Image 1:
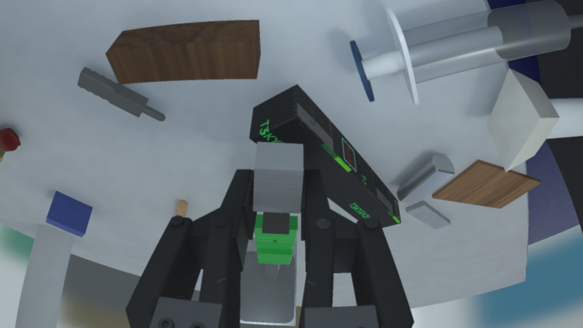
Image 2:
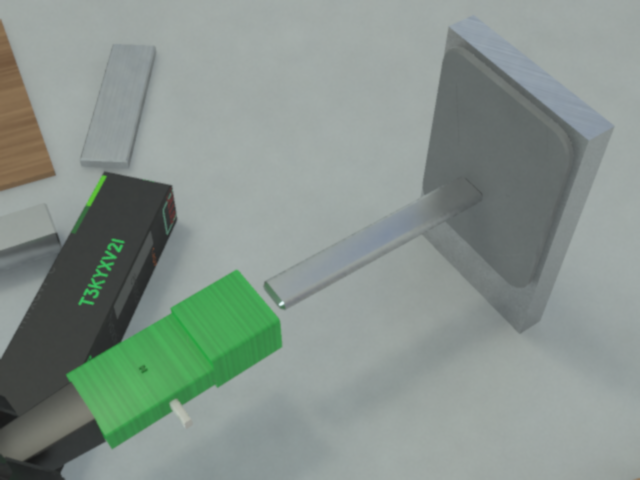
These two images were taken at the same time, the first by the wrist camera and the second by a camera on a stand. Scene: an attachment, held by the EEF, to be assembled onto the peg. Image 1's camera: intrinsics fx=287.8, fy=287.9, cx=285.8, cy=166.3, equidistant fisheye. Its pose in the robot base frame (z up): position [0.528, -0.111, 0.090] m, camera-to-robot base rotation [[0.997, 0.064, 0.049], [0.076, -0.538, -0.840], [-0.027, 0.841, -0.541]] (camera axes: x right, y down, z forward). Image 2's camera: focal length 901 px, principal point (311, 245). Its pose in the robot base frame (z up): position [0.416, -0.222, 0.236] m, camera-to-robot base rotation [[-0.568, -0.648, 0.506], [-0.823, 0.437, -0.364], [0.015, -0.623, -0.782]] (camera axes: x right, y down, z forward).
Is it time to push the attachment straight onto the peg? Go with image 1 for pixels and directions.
No. Tilt the attachment's rear end 2° toward the bottom of the picture, pivoting on its leading end. Shift the attachment 2.5 mm toward the bottom of the picture. Then guide it straight on.

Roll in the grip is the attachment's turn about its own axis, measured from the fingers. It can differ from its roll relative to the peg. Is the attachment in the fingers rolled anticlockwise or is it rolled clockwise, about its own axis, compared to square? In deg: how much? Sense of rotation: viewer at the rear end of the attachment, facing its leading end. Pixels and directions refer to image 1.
0°
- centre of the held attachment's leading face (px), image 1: (274, 253)
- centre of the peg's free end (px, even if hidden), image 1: (273, 258)
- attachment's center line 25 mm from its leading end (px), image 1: (275, 240)
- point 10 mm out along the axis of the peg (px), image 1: (274, 254)
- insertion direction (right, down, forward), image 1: [-0.08, 0.54, 0.84]
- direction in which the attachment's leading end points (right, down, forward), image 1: [-0.05, 0.57, 0.82]
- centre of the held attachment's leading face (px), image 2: (260, 307)
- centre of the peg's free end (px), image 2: (271, 297)
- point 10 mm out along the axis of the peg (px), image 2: (239, 315)
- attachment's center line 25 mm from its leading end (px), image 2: (178, 357)
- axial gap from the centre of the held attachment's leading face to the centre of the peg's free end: 3.5 mm
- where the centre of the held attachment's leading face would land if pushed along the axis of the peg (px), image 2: (271, 301)
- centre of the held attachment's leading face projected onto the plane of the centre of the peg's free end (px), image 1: (274, 255)
